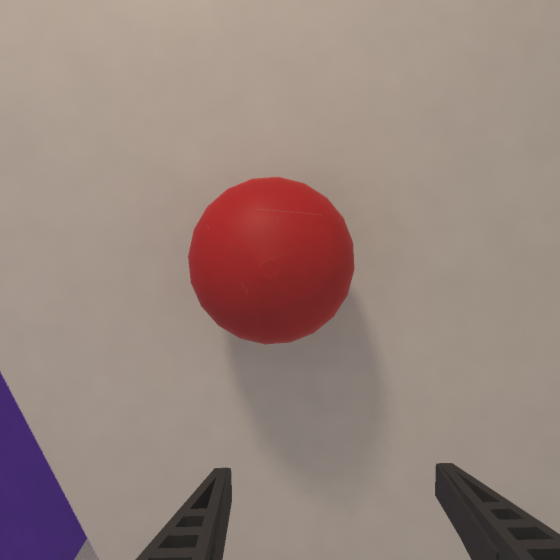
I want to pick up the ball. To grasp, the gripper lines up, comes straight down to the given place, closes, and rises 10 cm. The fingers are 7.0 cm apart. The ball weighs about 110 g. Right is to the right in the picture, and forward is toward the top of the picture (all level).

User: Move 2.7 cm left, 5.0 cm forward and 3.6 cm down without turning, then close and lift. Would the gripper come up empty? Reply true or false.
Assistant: true

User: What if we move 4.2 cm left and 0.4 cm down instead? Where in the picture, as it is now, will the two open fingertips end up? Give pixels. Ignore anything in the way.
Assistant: [114, 476] and [312, 472]

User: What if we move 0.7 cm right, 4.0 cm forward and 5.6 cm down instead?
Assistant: [259, 329] and [408, 326]

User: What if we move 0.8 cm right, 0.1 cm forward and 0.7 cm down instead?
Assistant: [255, 469] and [450, 465]

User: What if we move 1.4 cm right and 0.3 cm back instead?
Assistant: [271, 490] and [473, 486]

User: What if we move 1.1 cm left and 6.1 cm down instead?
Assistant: [222, 406] and [364, 403]

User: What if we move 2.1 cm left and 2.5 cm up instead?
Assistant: [148, 539] and [395, 533]

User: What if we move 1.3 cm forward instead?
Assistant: [231, 446] and [436, 442]
